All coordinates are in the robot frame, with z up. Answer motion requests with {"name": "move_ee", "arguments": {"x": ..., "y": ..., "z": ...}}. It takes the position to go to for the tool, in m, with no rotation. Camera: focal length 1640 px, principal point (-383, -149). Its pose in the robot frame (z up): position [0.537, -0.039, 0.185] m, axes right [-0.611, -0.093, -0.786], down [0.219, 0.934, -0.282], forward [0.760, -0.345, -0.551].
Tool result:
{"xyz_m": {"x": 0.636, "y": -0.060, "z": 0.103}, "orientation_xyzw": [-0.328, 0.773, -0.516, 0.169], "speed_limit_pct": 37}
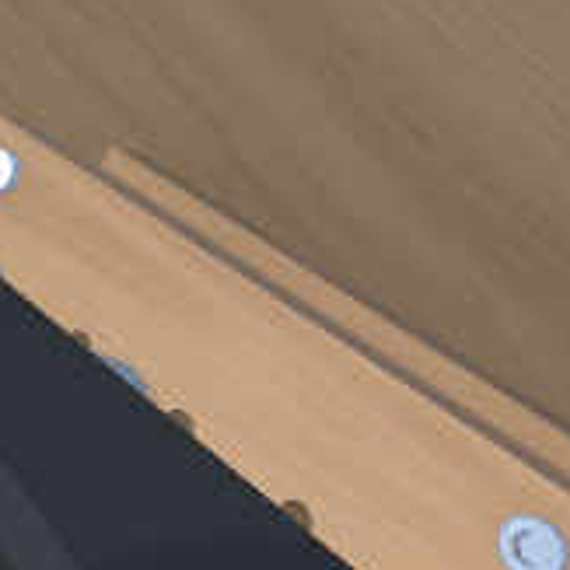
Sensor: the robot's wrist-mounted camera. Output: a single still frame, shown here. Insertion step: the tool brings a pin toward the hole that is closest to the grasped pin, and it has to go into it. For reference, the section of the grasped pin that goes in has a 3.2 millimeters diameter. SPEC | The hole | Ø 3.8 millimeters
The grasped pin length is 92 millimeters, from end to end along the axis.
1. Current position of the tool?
{"x": 0.636, "y": -0.060, "z": 0.103}
